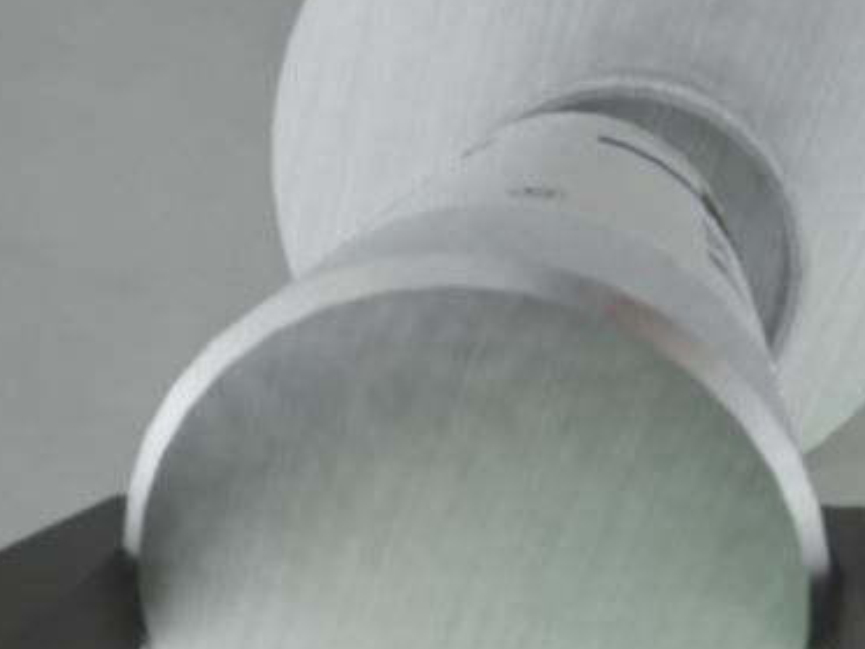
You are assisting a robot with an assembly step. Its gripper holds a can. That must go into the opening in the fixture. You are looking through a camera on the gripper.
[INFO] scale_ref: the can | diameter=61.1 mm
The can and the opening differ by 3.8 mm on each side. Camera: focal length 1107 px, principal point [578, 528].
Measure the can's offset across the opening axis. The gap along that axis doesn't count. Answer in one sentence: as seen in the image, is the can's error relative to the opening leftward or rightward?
Its error is leftward.
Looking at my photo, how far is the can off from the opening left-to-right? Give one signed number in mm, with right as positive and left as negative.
-8.2 mm
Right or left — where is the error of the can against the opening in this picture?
Left
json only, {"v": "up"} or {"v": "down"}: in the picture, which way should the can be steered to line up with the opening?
{"v": "down"}
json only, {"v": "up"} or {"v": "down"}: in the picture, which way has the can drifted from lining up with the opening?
{"v": "up"}
